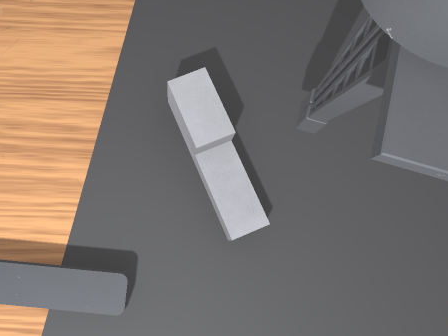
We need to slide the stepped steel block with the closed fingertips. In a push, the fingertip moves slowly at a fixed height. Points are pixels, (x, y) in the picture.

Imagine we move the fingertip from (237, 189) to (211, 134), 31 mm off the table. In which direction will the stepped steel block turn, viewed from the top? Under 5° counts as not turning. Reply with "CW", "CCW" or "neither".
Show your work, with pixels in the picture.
In the picture, it goes mostly up.
The center of mass is at (210, 143). Projected to the push's height, it's at (213, 136).
The push's line passes through the center of mass.
Pushing up, through the center of mass, slides it with almost no turn.
Answer: neither
